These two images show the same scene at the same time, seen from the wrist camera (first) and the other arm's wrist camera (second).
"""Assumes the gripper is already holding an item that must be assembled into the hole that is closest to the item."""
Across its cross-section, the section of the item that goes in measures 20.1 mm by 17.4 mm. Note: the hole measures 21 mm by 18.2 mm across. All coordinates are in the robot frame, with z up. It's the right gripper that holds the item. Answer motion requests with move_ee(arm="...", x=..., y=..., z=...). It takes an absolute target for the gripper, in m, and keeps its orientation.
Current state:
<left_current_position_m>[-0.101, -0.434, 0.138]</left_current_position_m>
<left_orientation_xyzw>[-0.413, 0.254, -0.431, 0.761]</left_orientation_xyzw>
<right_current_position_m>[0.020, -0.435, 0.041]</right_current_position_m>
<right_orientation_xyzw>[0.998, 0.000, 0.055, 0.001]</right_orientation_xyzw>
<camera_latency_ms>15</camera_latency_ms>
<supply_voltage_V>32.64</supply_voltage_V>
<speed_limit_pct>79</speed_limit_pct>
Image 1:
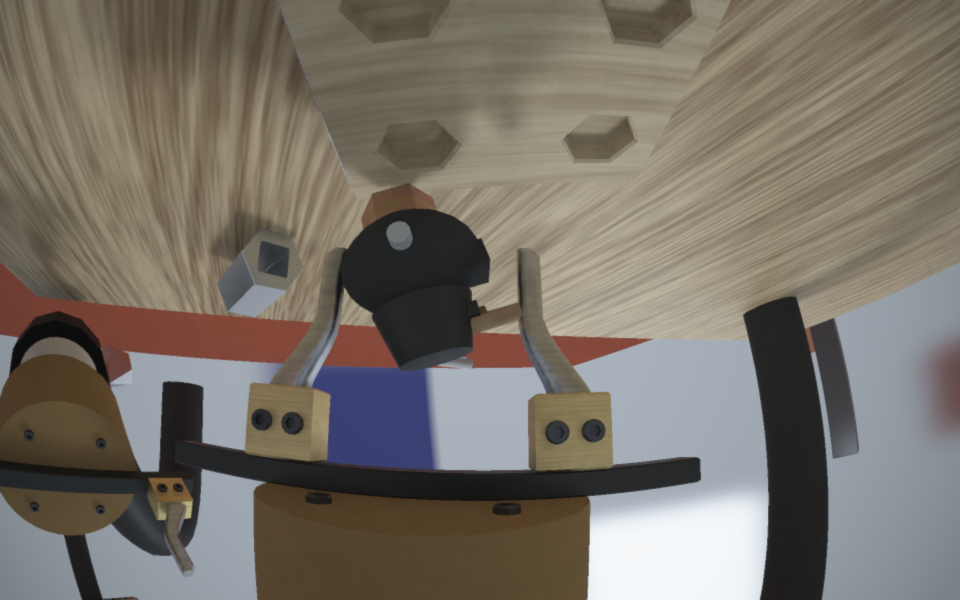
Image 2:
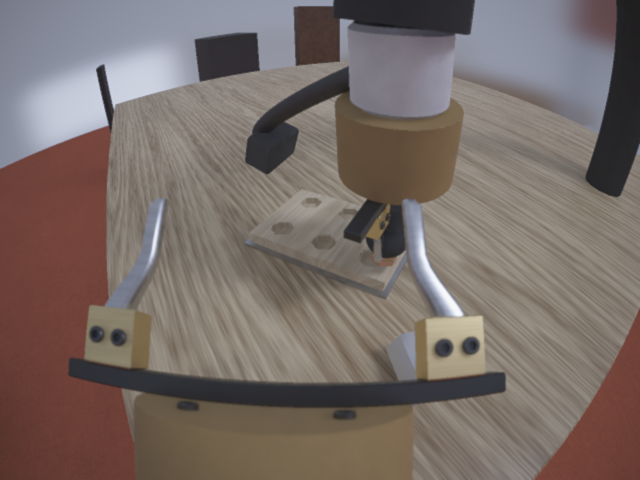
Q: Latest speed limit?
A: 79%

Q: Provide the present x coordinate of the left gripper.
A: -0.101
